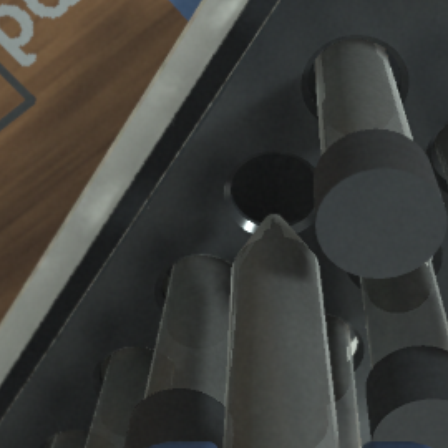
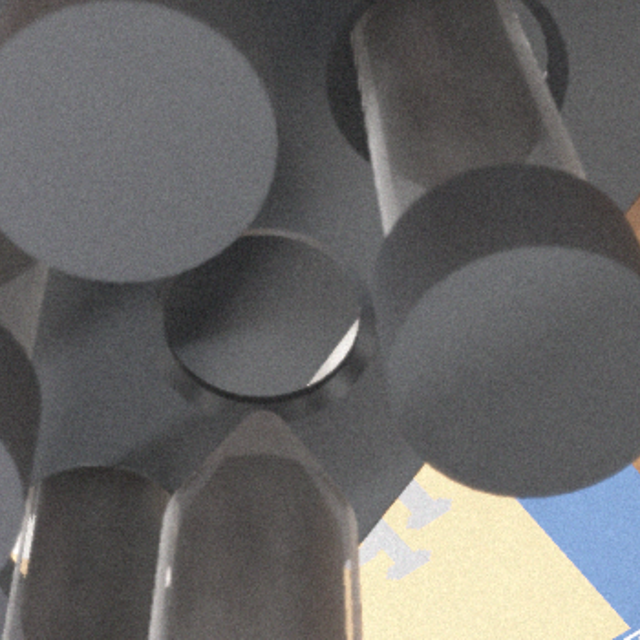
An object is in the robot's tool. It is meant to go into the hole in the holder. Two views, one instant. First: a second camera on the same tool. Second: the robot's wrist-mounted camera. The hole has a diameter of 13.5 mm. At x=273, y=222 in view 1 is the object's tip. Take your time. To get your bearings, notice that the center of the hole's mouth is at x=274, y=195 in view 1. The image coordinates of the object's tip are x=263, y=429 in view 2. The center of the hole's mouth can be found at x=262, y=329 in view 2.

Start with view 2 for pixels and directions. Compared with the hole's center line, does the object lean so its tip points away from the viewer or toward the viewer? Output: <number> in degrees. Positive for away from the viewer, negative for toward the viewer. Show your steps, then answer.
Tip at x=263, y=429
10 mm back along its center line: x=259, y=534
If it were straight, that would be at x=267, y=537
The difference has a component of 2.4 px toward the viewer
At about 14.19 px/mm, that's 2.4 / 14.19 = 0.2 mm
Its back end leans asin(0.2 / 10) = 1° that way, so its tip points away from the viewer
Answer: 1
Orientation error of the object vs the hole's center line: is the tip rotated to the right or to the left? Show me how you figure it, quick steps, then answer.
Tip at x=263, y=429
10 mm back along its center line: x=259, y=534
If it were straight, that would be at x=267, y=537
The difference has a component of 7.0 px to the left
At about 17.38 px/mm, that's 7.0 / 17.38 = 0.4 mm
Its back end leans asin(0.4 / 10) = 2° that way, so its tip points to the right
Answer: right
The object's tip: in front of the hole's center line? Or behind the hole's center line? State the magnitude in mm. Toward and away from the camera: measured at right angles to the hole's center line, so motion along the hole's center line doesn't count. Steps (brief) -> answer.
View 2: tip at x=263, y=429, hole at x=262, y=329
View 1: tip at x=273, y=222, hole at x=274, y=195
Let g be the gap along the axis, d the offset away from view 2's camera, and s the offset to the right in view 2
s ≈ -0.1 mm
In view 2 it looks 6.2 mm out along the axis: 0.55 g + 0.84 d = 6.2
In view 1 it looks 3.7 mm out along the axis: 0.57 g - 0.82 d + 0.06 s = 3.7
Solving: g = 8.8 mm, d = 1.6 mm
Answer: 1.6 mm behind
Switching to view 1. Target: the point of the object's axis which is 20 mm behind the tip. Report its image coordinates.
x=277, y=331
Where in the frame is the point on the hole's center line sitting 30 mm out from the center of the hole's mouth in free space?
x=269, y=348
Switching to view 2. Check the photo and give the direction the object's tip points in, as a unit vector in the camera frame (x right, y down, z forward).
[0.04, -0.33, 0.94]
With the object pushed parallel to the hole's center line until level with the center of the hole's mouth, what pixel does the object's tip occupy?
x=261, y=349
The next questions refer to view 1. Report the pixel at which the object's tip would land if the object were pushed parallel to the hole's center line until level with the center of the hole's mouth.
x=275, y=186
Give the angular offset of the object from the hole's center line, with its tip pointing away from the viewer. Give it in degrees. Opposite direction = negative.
-1
